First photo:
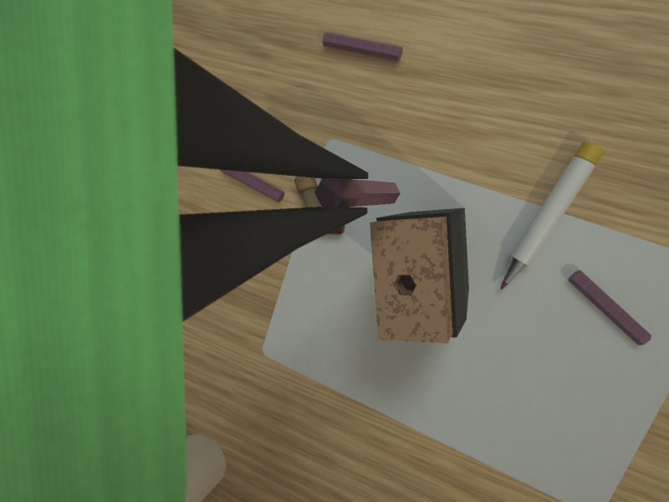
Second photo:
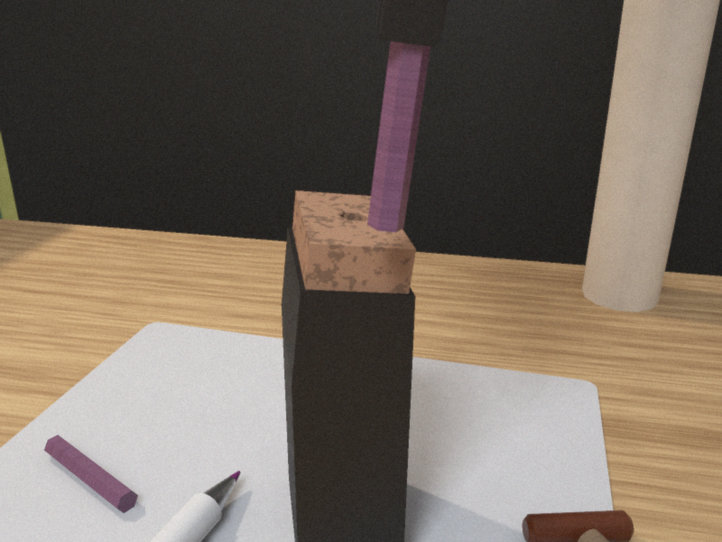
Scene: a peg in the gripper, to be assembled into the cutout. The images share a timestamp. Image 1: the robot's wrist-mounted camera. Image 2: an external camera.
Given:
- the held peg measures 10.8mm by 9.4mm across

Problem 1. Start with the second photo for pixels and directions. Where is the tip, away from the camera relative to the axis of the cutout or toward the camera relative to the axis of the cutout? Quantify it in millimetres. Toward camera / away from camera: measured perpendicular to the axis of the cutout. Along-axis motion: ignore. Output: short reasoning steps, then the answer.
The second photo: tip at [385, 226], cutout at [354, 215]
The first photo: tip at [388, 193], cutout at [404, 285]
Let g be the gap along the axis, d the offset away from the second photo's camera, and s the offset to the right in the second photo
s ≈ 10.5 mm
In the second photo it looks -2.0 mm out along the axis: 0.96 g + 0.3 d - 0.01 s = -2.0
In the first photo it looks -38.0 mm across the axis (down is positive): 0.7 d - 0.71 s = -38.0
Solving: g = 11.7 mm, d = -43.6 mm
Final answer: 43.6 mm toward
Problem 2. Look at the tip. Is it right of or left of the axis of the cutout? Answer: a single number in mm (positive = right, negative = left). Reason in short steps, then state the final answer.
Tip at [385, 226], cutout at [354, 215]
Gap along the axis ≈ 11.5 mm
Pushed straight in, it lands at [380, 262]
Its miss has a component of 31.6 px right
Scale that way ≈ 3.02 px/mm
Offset = 31.6 / 3.02 = 10.5 mm
Final answer: 10.5
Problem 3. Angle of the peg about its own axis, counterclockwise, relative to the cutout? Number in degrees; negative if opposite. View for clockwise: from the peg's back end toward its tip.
-6
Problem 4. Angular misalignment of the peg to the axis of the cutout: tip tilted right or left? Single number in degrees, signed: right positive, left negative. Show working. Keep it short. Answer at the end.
Tip at [385, 226]
50 mm back along its center line: [410, 48]
If it were straight, that would be at [410, 48]
The difference has a component of 0.4 px left
At about 3.75 px/mm, that's 0.4 / 3.75 = 0.1 mm
Its back end leans asin(0.1 / 50) = 0° that way
Final answer: 0
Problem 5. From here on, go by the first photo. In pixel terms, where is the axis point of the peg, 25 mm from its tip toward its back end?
[370, 193]
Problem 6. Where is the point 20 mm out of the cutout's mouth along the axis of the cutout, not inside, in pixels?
[392, 294]
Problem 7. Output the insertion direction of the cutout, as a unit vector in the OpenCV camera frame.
[0.41, -0.11, 0.90]
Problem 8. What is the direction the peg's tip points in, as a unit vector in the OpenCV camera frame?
[0.41, -0.12, 0.90]
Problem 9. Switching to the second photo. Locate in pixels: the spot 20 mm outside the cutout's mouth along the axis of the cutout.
[360, 161]
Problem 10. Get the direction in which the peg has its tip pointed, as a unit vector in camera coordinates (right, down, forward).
[-0.12, 0.92, 0.37]
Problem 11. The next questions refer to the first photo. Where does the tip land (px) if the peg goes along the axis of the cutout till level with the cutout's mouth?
[396, 193]
